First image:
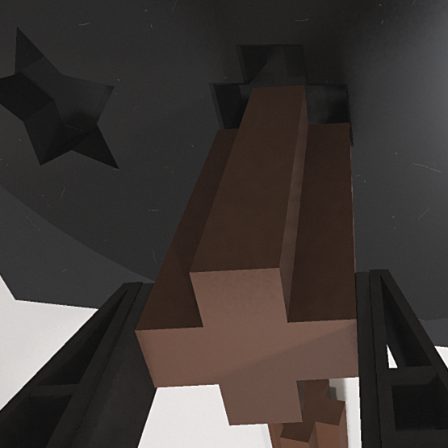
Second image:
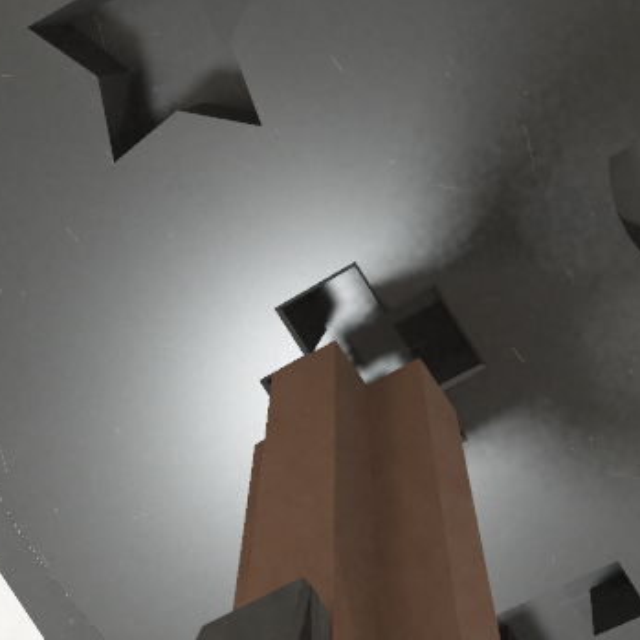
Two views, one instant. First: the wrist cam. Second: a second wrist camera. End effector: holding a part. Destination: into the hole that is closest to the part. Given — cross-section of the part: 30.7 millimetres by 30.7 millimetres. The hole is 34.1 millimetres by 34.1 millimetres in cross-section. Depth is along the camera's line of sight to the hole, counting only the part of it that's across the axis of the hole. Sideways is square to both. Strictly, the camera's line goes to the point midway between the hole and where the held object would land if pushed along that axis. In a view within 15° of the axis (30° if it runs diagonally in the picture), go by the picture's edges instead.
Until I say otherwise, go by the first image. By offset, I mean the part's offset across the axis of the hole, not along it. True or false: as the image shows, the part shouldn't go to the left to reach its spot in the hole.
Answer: False
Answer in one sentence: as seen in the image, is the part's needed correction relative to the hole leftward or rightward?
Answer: Its needed correction is leftward.
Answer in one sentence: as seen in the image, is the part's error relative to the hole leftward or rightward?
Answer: Its error is rightward.
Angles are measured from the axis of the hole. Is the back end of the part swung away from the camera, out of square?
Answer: No
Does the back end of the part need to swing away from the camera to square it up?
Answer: Yes
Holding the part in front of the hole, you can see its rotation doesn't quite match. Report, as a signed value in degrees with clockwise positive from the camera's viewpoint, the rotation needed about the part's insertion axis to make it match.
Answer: -2 degrees
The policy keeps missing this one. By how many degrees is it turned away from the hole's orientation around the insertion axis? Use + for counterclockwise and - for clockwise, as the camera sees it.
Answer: -2°
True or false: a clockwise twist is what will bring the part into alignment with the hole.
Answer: False
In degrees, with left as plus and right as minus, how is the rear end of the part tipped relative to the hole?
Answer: -9°
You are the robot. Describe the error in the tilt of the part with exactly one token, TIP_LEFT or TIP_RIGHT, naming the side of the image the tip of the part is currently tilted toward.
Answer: TIP_LEFT
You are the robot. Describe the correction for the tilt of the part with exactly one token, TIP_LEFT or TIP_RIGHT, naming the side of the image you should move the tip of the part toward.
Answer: TIP_RIGHT
